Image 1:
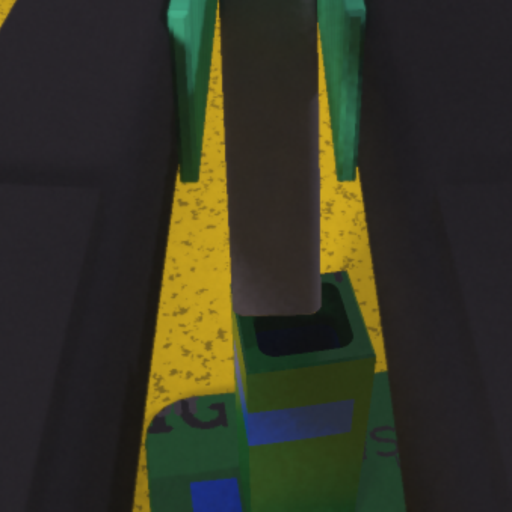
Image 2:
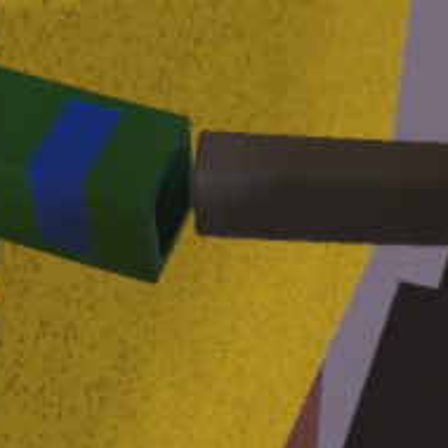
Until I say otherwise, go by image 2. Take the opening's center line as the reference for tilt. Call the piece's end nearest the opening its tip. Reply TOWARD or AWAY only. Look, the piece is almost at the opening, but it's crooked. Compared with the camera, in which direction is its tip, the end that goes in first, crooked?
TOWARD
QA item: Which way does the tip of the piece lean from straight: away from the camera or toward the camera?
The tip leans 11° toward the camera.
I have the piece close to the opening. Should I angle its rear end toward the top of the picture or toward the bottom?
Bottom
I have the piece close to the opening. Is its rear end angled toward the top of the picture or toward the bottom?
Top
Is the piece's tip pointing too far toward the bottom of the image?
Yes
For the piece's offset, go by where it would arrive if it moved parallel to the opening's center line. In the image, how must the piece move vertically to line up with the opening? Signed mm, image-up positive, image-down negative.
-3.5 mm
